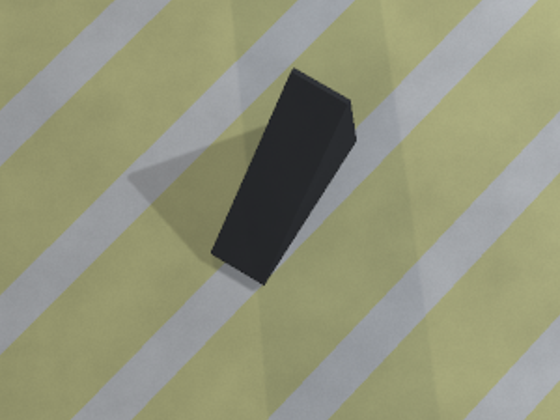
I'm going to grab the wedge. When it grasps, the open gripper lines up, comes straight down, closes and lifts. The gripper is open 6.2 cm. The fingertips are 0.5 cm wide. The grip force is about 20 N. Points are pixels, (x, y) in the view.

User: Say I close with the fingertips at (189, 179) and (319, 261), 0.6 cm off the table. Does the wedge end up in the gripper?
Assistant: Yes.
